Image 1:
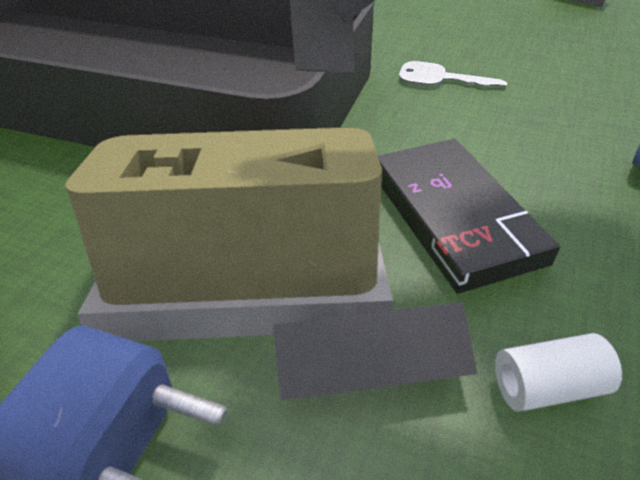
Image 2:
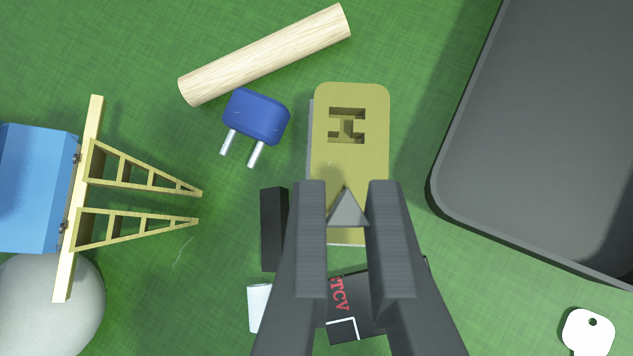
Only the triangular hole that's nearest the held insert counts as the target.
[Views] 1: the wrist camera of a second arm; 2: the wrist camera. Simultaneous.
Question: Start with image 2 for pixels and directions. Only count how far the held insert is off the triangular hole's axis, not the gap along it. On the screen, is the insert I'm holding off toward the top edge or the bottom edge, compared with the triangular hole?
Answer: bottom
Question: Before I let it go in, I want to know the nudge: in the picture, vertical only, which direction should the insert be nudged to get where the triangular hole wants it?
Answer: Up
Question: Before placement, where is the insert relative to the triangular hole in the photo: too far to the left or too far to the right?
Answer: It's too far to the left.
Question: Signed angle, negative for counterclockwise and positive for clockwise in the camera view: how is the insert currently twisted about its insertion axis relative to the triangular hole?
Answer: -3°
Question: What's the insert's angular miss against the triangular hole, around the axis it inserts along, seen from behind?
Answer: 3 degrees counterclockwise
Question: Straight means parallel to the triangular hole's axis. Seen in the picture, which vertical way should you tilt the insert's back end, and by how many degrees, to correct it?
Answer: Down, 2°
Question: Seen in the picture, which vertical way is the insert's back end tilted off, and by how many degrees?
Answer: Up, 2°
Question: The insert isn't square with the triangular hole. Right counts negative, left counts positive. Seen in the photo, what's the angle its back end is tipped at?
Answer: -2°
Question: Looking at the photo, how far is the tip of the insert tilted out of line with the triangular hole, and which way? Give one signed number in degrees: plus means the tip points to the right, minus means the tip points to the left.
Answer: -2°
